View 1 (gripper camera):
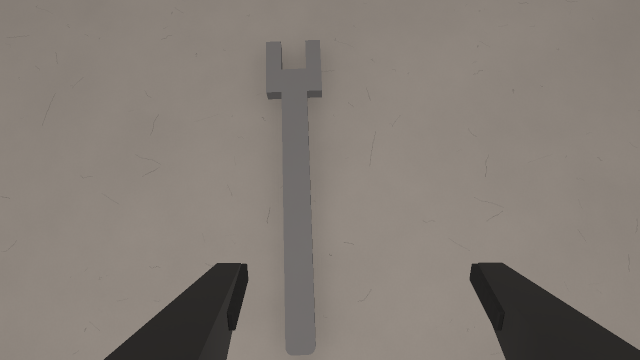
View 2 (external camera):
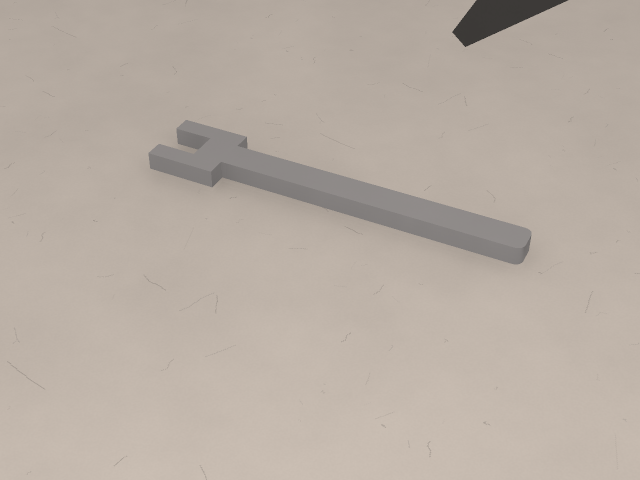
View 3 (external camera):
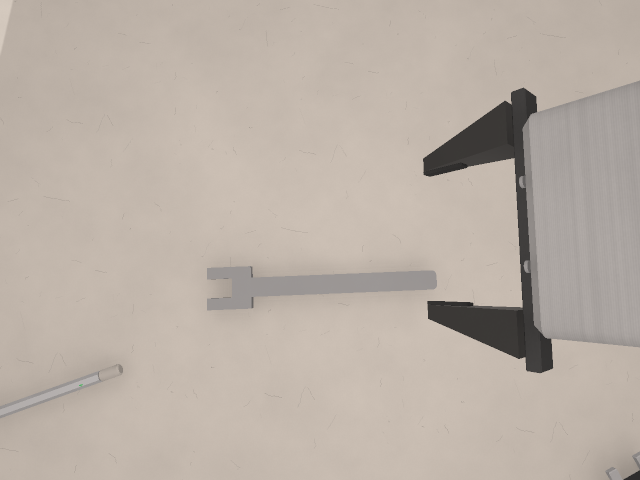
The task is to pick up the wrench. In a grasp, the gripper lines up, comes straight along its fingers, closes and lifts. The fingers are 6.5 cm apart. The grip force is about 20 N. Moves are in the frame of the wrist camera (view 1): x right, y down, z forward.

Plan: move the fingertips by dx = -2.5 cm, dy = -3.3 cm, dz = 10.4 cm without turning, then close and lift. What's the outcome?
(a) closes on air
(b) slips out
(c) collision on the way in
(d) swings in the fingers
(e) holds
e

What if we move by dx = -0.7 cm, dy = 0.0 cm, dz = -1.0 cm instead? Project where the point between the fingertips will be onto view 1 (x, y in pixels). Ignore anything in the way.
[336, 278]
